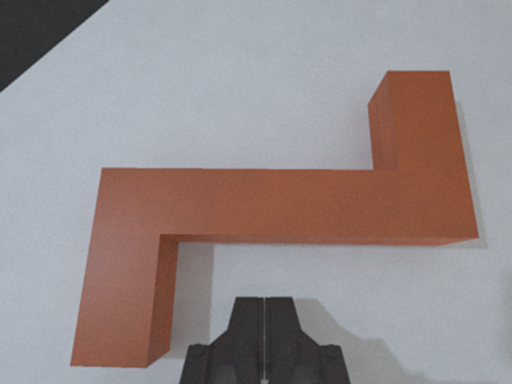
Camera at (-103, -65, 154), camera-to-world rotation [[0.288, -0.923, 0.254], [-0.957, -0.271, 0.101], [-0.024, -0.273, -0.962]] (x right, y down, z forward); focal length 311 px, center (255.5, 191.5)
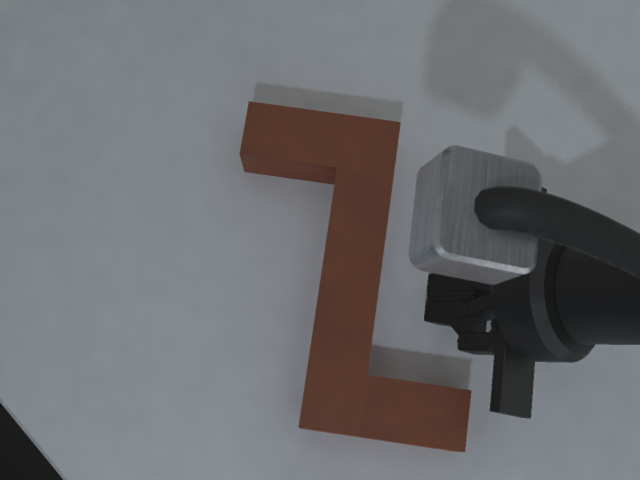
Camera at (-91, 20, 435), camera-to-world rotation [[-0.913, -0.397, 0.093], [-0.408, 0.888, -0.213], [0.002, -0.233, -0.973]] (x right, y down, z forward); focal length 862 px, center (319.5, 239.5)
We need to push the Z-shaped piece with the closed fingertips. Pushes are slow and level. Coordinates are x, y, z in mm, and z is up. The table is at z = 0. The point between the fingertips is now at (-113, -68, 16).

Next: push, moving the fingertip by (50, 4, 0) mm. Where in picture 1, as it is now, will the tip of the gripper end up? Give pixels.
(286, 192)

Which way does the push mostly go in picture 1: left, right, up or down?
up

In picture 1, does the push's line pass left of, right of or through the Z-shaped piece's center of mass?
Through it

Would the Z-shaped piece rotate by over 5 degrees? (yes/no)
no
